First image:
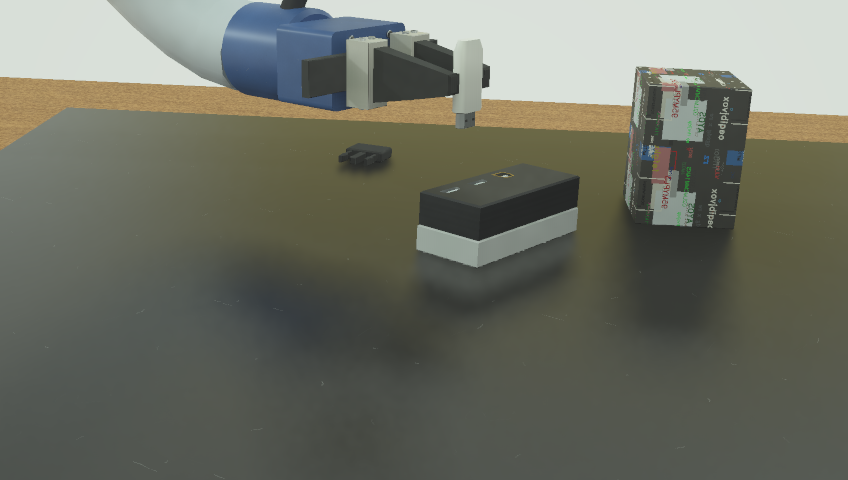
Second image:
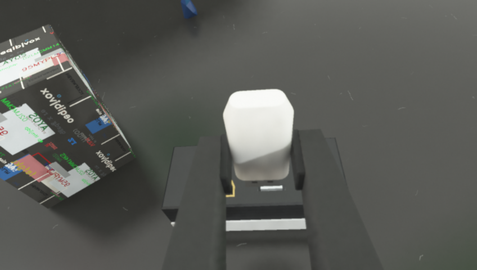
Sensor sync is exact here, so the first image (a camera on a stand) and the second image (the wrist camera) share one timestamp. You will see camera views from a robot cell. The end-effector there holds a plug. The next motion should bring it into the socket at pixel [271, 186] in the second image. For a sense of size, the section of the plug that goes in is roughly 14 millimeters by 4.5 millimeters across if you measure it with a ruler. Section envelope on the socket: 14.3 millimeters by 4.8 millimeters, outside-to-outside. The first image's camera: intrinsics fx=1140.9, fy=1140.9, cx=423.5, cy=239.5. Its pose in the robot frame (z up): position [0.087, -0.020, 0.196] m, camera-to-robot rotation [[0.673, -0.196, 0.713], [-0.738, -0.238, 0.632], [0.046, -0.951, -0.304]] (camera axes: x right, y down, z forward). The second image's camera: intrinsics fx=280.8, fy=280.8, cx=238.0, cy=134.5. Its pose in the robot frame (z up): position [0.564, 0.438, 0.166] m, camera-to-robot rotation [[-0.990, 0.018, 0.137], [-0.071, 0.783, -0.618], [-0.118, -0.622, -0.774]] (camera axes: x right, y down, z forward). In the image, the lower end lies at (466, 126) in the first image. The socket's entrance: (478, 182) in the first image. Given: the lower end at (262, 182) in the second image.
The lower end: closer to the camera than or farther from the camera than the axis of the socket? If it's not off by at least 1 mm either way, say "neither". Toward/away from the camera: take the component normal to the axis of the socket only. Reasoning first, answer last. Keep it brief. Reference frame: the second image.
The second image: lower end at (262, 182), socket at (271, 186)
The first image: lower end at (466, 126), socket at (478, 182)
Let g be the gap along the axis, d the offset away from the second image's camera, and s the offset to the right in the second image
s ≈ -3.9 mm
In the second image it looks 2.0 mm out along the axis: 0.47 g + 0.88 d + 0.02 s = 2.0
In the first image it looks 30.5 mm out along the axis: 0.97 g - 0.14 d - 0.21 s = 30.5
Solving: g = 28.7 mm, d = -13.0 mm
Answer: closer

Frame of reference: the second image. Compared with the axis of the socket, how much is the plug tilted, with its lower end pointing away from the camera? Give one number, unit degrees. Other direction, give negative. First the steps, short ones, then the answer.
If it were straight, the plug would be seen about 29° from end-on
It's seen about 28° from end-on
Its back end leans 29 - 28 = 1° closer to the camera, so its lower end points farther from the camera
Answer: +1

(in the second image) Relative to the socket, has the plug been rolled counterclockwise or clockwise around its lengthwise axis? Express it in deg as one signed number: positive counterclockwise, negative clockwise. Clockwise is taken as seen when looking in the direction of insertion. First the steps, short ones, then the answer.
Across its lower end, its midline runs from (245, 182) to (279, 181)
Matched to the socket, that would run from (245, 182) to (279, 181)
So it's rolled about 0°
Answer: 0

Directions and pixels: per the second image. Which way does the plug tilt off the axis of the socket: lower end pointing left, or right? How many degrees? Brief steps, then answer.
Lower end at (262, 182)
30 mm back along its center line: (259, 138)
If it were straight, that would be at (257, 137)
The difference has a component of 1.8 px right
At about 3.03 px/mm, that's 1.8 / 3.03 = 0.6 mm
Its back end leans asin(0.6 / 30) = 1° that way, so its lower end points left
Answer: left, 1°

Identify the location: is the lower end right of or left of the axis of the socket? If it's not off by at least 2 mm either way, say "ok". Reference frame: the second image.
left

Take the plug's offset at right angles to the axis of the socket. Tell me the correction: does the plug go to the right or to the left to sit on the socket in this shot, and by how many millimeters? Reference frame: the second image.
To the right, 3.9 millimeters
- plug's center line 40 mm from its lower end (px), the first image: (468, 55)
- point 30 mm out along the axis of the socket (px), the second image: (269, 153)
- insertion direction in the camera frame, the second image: [0.12, 0.62, 0.77]
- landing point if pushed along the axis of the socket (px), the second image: (265, 210)
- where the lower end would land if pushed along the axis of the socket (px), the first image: (463, 176)
